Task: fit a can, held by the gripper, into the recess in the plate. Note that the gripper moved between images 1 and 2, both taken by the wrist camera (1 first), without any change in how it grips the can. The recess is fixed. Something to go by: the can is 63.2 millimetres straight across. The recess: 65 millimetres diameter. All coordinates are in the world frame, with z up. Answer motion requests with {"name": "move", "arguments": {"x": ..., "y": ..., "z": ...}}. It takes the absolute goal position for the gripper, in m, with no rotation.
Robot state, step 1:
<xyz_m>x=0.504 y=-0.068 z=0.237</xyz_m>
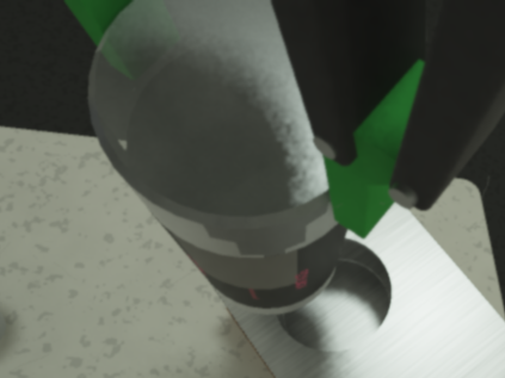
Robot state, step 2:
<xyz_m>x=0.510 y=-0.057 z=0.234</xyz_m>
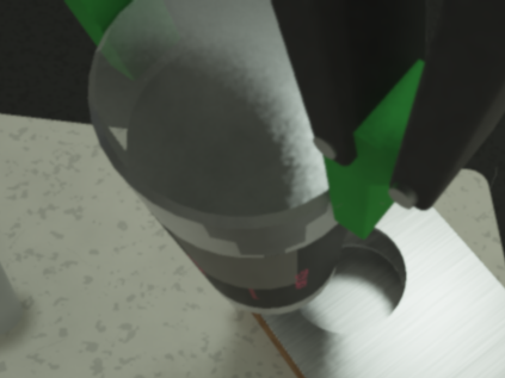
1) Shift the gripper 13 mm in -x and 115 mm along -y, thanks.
{"name": "move", "arguments": {"x": 0.497, "y": -0.172, "z": 0.234}}
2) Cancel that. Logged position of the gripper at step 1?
x=0.504 y=-0.068 z=0.237
